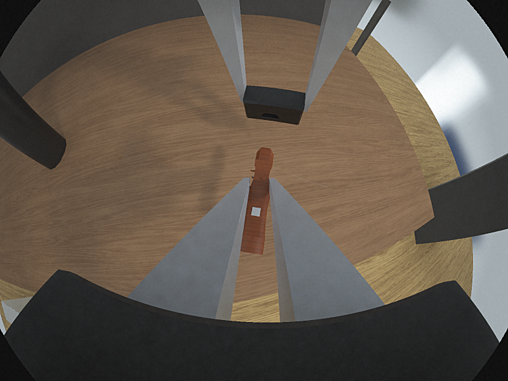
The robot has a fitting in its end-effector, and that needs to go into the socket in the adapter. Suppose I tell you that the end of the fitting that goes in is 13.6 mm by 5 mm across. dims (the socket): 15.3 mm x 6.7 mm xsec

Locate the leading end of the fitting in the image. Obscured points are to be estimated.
(265, 148)
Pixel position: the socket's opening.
(270, 115)
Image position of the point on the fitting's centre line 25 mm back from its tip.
(261, 177)
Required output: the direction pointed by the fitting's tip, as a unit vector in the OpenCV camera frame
[0.16, -0.94, 0.29]
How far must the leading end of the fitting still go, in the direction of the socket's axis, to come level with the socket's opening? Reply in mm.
29.7 mm
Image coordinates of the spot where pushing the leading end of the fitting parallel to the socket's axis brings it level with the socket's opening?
(271, 116)
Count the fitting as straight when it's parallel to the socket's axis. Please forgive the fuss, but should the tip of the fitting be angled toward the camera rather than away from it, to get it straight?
Yes
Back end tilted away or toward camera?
toward
